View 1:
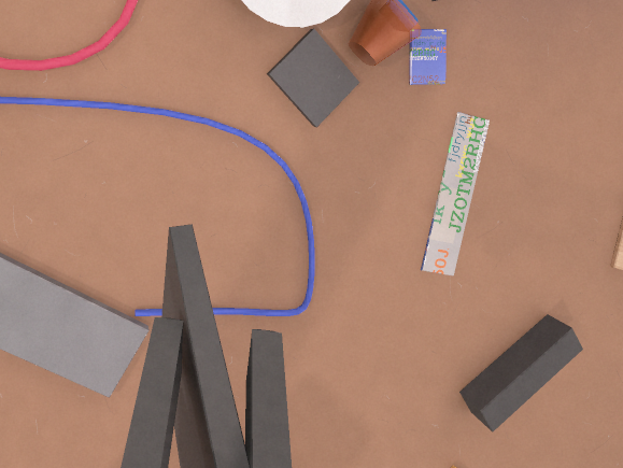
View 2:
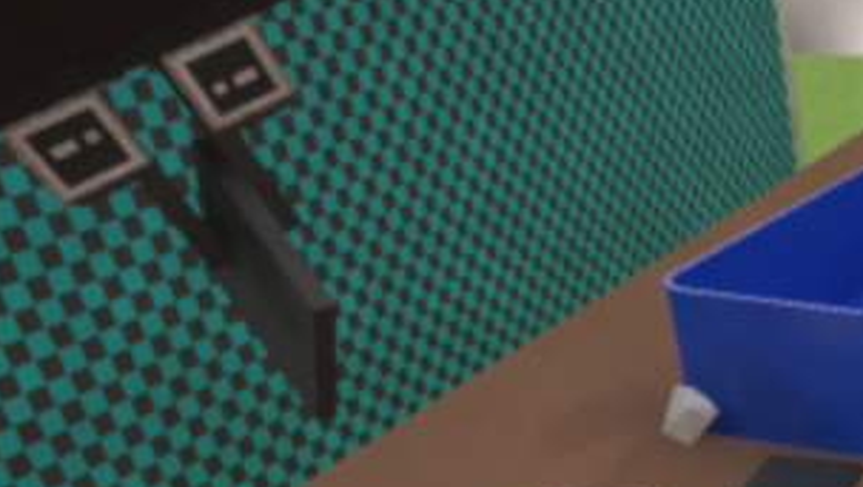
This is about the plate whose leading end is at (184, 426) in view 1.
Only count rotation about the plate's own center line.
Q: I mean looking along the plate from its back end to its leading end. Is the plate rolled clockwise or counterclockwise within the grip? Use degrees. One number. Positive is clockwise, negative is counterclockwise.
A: -19
